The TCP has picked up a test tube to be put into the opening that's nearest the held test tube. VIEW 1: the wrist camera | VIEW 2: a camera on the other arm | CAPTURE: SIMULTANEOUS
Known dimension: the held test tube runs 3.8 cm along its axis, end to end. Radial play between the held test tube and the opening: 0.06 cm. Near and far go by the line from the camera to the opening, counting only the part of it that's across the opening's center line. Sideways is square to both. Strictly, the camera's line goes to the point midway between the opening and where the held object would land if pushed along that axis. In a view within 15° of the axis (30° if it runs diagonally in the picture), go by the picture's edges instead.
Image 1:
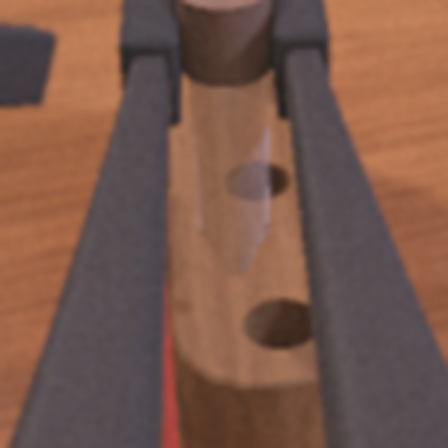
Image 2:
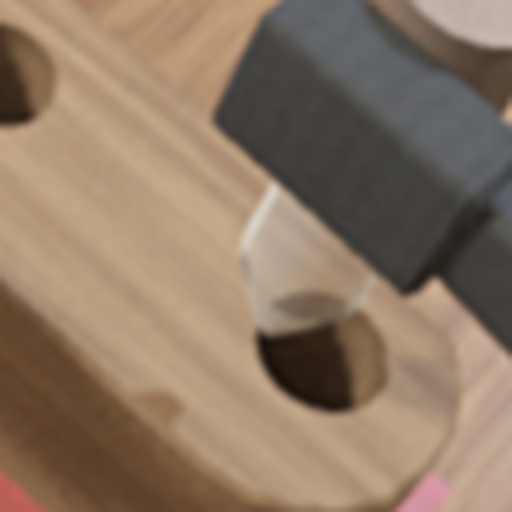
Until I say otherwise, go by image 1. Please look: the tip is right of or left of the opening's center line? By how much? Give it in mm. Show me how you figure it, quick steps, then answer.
Tip at [236, 270], opening at [281, 323]
Gap along the axis ≈ 6.2 mm
Pushed straight in, it lands at [237, 311]
Its miss has a component of 44.6 px left
Scale that way ≈ 8.37 px/mm
Offset = 44.6 / 8.37 = 5.3 mm
=> Left, 5.3 mm
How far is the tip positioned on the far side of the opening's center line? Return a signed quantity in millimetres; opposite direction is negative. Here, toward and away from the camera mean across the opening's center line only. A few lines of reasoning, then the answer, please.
Image 1: tip at [236, 270], opening at [281, 323]
Image 2: tip at [270, 320], opening at [322, 351]
Let g be the gap along the axis, d the offset away from image 1's camera, and s the offset to the right in image 1
s ≈ -5.3 mm
In image 1 it looks 6.3 mm out along the axis: 0.75 g + 0.66 d + 0.01 s = 6.3
In image 2 it looks -3.8 mm across the axis (right is positive): -0.97 d + 0.24 s = -3.8
Solving: g = 6.2 mm, d = 2.6 mm
=> 2.6
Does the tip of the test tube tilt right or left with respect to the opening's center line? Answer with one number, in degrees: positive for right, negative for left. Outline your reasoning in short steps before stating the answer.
Tip at [236, 270]
30 mm back along its center line: [226, 54]
If it were straight, that would be at [231, 54]
The difference has a component of 5.3 px left
At about 9.37 px/mm, that's 5.3 / 9.37 = 0.6 mm
Its back end leans asin(0.6 / 30) = 1° that way, so its tip points right
=> 1
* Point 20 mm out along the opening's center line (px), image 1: [281, 188]
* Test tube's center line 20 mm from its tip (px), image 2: [371, 156]
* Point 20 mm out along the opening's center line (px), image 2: [428, 194]
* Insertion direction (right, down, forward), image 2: [-0.14, 0.54, 0.83]
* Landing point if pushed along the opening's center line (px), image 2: [242, 366]
